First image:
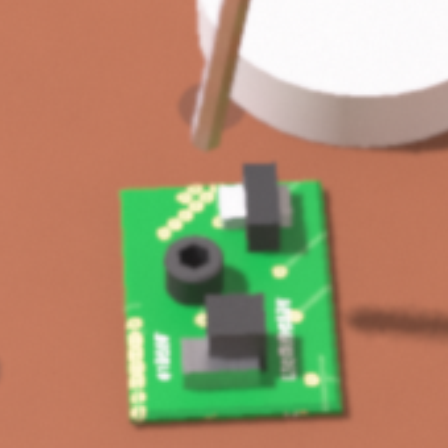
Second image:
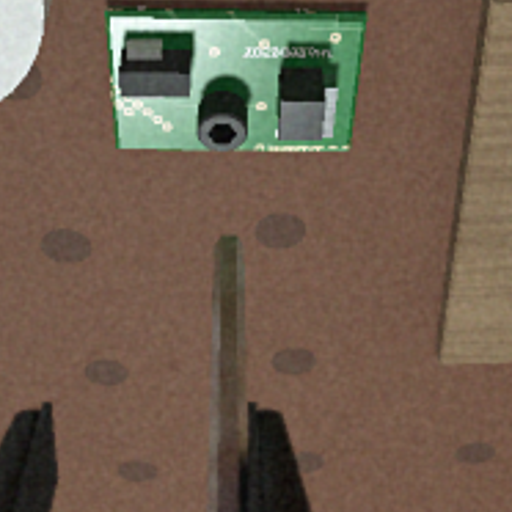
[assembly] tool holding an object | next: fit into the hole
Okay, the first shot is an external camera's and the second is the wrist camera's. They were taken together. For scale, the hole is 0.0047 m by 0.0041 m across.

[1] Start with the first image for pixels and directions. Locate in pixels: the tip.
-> x=204, y=141
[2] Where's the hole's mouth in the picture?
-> x=193, y=256
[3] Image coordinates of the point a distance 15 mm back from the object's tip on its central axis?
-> x=221, y=63
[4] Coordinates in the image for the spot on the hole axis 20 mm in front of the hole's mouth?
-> x=191, y=159
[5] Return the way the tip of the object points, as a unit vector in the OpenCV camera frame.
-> [-0.13, 0.63, 0.76]
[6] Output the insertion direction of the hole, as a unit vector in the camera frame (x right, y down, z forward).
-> [0.02, 0.63, 0.77]
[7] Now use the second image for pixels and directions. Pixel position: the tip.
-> x=228, y=244
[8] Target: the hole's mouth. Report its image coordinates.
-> x=222, y=134
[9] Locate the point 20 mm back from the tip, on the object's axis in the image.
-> x=228, y=352
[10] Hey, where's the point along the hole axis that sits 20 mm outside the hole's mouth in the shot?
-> x=220, y=227
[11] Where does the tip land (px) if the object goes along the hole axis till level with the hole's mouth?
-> x=229, y=125
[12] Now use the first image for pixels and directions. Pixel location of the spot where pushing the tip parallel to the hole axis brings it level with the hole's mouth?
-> x=207, y=262
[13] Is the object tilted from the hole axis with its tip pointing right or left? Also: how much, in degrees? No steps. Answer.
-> Left, 9°
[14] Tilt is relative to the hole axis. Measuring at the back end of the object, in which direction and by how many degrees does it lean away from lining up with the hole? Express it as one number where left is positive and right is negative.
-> -9°
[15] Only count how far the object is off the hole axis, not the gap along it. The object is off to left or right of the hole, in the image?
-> Right
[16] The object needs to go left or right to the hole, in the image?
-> Left
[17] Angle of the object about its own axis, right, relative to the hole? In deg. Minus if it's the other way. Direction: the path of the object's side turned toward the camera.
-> 1
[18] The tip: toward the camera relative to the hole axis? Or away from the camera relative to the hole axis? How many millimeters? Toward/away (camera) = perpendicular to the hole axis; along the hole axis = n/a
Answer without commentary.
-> Toward, 1 mm
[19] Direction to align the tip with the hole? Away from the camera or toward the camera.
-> Away
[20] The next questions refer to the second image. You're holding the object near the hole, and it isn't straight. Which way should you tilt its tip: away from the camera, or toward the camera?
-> toward
